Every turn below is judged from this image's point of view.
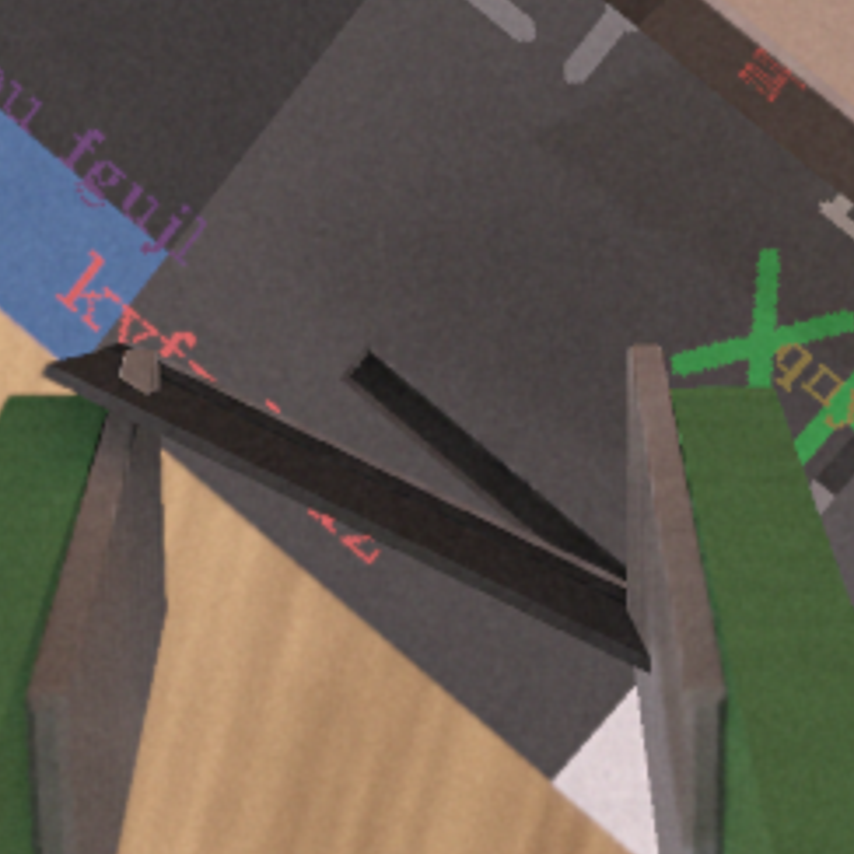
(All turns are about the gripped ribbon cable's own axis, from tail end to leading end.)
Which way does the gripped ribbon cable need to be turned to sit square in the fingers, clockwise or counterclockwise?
Counterclockwise
